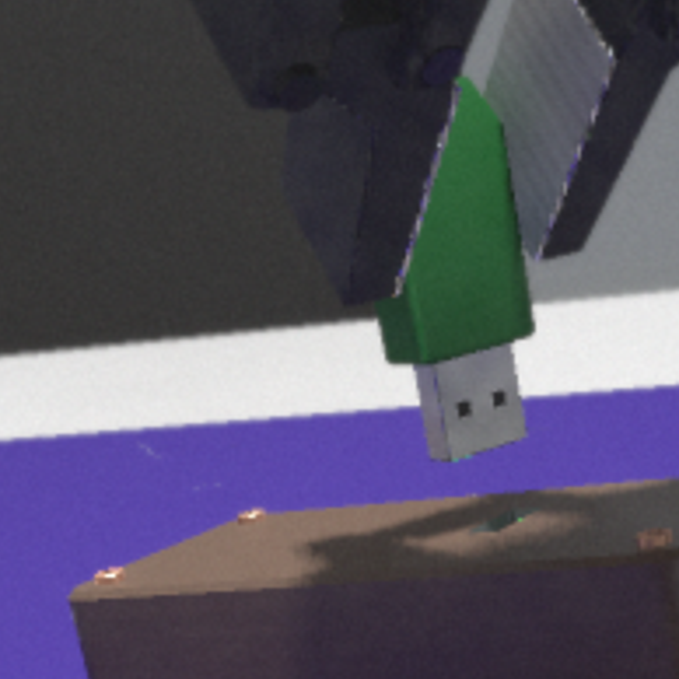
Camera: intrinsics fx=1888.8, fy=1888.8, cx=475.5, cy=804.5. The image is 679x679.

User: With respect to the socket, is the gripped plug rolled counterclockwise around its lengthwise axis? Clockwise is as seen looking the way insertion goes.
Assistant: no

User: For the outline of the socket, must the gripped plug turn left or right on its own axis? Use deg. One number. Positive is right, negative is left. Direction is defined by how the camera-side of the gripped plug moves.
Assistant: 27

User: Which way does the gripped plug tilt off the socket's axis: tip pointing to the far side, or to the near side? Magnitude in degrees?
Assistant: far side, 3°

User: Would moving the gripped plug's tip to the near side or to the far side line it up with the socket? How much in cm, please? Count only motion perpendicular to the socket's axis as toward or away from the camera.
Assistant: Can't tell exactly from this view: probably between 0.9 cm to the near side and 0.2 cm to the far side. I'd look again from closer, or from another side.

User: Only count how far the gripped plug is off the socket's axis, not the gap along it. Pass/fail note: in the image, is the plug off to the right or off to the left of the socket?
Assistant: Off to the left

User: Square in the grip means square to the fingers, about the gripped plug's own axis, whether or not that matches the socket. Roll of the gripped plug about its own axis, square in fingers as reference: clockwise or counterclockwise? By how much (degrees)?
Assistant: counterclockwise, 8°

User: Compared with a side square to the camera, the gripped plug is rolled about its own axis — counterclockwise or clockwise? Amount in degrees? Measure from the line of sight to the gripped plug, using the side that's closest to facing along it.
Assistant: counterclockwise, 34°
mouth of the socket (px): (504,520)
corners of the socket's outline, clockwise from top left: (464,533), (509,510), (543,507), (499,531)
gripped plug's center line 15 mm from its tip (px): (457,325)
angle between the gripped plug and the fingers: 49°
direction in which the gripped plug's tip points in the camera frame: [0.17, 0.92, 0.36]
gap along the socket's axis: 0.9 cm
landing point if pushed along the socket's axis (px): (491,520)
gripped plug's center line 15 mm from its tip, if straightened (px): (457,325)
